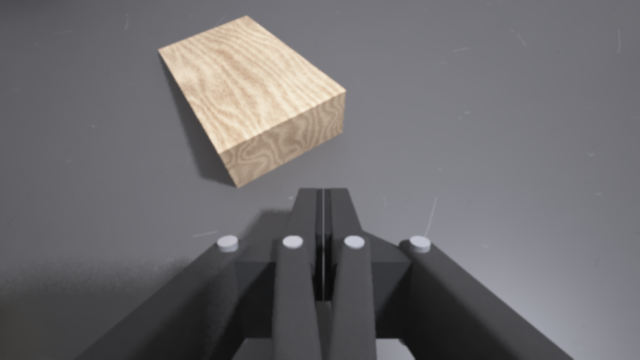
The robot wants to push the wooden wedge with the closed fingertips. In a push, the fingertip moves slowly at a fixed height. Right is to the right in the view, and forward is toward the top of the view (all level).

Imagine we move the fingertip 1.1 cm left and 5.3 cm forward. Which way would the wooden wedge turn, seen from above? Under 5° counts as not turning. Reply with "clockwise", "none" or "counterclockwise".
counterclockwise
